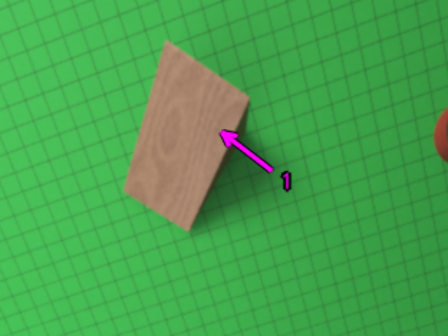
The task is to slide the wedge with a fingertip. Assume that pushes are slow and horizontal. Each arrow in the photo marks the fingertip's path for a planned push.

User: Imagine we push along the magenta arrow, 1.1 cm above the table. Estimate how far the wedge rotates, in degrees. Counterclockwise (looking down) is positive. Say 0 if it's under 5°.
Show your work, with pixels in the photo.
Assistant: The push goes from [270, 169] to [223, 133].
In the photo, it goes mostly left.
The center of mass is at [189, 137].
The push's line passes above the center of mass.
Pushing left, above the center of mass, turns it counterclockwise.
Answer: 13
